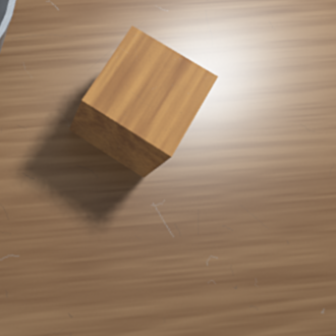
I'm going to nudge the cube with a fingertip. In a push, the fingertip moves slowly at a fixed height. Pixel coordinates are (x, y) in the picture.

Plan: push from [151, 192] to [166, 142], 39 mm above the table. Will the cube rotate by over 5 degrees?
Yes.
